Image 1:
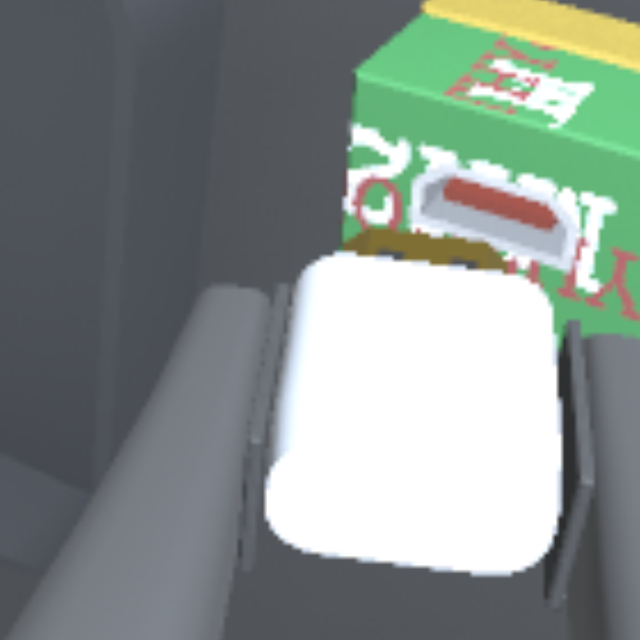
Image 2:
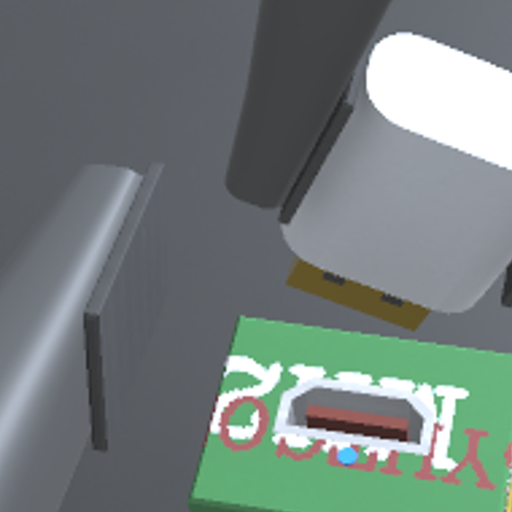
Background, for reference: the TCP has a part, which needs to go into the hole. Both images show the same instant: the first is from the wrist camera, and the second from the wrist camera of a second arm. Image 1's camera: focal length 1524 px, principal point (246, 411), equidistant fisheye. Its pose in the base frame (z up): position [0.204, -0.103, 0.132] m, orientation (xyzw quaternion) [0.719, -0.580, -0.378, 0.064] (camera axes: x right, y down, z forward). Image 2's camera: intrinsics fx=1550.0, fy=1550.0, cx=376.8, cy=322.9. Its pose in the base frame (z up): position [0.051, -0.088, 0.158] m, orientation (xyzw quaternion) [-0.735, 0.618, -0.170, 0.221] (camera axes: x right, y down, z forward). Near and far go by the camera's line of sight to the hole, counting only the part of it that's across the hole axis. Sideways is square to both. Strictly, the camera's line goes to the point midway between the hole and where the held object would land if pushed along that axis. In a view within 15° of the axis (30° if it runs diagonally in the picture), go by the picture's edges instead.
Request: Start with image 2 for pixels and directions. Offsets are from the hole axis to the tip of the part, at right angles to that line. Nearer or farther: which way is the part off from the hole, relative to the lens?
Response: Farther

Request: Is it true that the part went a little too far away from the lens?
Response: Yes

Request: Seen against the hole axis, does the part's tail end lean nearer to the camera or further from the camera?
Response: Nearer

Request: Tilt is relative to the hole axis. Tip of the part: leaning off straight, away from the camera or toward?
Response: Away

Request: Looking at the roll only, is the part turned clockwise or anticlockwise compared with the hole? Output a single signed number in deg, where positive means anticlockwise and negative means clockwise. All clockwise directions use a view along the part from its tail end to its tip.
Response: -1

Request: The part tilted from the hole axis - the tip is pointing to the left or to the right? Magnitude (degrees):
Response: Left, 20°

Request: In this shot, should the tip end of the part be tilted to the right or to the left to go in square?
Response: It should be tilted to the right.

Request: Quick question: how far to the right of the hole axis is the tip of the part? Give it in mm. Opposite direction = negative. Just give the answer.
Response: 1

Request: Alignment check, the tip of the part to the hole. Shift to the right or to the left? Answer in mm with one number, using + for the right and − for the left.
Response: -1
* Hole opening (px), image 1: (494, 212)
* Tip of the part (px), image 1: (425, 255)
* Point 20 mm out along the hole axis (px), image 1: (413, 313)
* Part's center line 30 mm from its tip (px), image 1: (413, 484)
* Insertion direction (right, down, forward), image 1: [0.47, -0.53, 0.71]
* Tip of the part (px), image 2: (354, 291)
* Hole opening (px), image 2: (356, 413)
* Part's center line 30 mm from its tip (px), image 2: (466, 126)
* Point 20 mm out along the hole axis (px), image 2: (349, 314)
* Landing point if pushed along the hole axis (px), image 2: (359, 378)
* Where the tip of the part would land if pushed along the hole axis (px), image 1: (495, 171)
